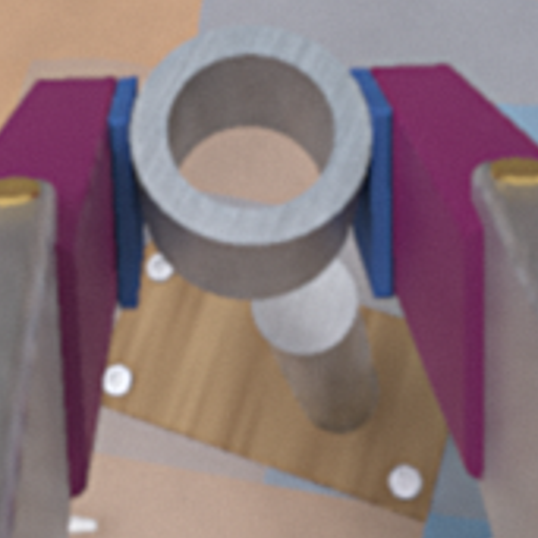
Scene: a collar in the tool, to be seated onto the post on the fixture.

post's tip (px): (303, 300)
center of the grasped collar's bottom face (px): (248, 195)
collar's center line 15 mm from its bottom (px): (250, 140)
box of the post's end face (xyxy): [251, 248, 356, 353]
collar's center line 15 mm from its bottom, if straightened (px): (227, 143)
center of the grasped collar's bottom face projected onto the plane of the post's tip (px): (301, 322)
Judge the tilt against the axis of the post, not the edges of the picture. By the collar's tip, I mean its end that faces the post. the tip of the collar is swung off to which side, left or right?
left
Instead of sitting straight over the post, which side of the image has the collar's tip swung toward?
Left
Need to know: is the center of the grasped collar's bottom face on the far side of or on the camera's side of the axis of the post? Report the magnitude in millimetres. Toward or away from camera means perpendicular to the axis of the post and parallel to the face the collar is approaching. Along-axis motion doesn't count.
camera's side, 3 mm
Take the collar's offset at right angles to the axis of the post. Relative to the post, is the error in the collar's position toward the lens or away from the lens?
Toward the lens
